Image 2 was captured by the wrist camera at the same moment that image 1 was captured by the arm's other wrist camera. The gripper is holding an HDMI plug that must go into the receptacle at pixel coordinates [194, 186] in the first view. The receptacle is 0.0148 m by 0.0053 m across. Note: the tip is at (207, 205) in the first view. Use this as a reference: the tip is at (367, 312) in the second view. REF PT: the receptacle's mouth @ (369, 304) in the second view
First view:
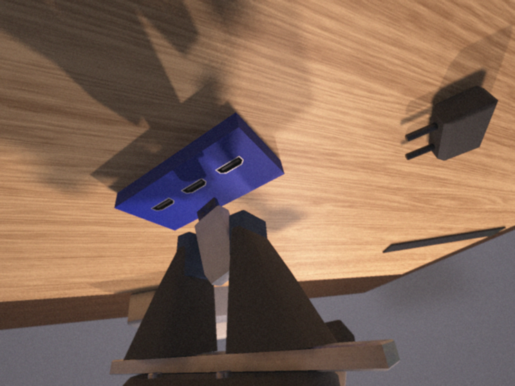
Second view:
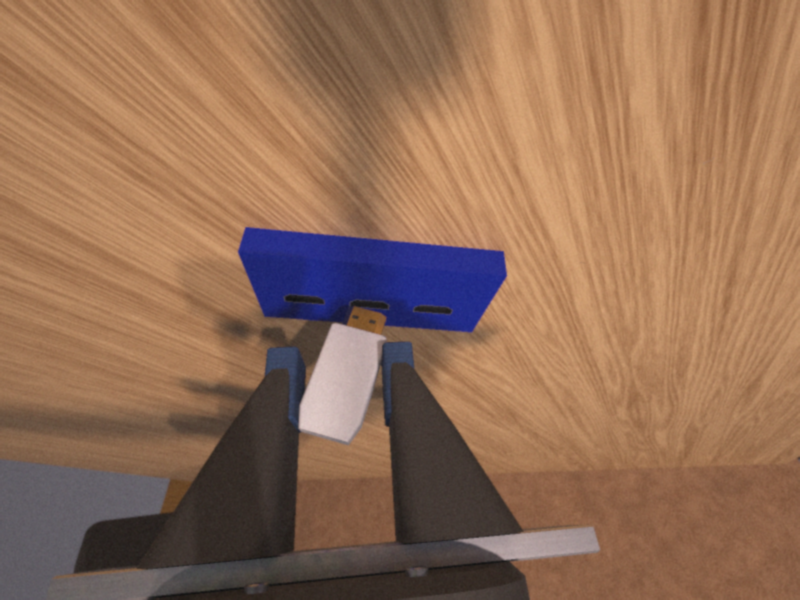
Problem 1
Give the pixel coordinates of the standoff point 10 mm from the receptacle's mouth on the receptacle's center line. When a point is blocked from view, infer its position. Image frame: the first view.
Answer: (195, 201)
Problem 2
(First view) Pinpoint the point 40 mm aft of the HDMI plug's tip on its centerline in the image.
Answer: (225, 268)
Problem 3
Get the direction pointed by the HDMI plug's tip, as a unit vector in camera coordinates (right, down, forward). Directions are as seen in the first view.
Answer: [-0.33, -0.69, 0.65]
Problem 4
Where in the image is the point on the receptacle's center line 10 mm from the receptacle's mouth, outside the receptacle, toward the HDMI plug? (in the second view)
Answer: (367, 327)
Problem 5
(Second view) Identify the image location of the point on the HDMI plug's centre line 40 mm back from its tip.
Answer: (328, 422)
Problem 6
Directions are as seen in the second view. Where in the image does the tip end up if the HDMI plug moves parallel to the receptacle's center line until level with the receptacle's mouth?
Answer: (369, 291)
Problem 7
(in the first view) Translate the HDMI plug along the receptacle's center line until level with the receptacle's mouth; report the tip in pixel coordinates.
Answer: (207, 193)
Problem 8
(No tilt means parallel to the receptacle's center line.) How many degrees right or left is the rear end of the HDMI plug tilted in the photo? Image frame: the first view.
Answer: 9° right.
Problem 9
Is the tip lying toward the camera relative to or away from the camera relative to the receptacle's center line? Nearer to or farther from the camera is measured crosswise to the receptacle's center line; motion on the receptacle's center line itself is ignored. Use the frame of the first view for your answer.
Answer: Away
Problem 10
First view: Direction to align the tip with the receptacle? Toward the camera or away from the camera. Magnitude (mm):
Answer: Toward, 6.7 mm
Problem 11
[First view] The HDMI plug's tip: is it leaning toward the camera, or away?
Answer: away
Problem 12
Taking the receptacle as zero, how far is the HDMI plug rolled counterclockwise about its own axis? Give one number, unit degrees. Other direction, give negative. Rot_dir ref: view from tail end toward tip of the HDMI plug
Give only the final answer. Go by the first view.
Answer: 3
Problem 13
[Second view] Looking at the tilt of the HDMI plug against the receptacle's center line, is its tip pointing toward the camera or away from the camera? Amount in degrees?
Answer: Toward, 1°
